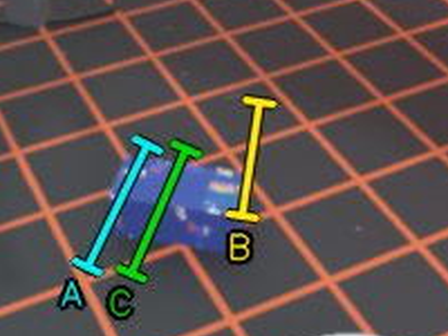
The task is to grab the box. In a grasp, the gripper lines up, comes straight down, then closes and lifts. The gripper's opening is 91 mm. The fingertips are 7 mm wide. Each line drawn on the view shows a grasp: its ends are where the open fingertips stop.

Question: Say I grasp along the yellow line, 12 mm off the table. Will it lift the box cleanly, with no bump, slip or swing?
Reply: No.
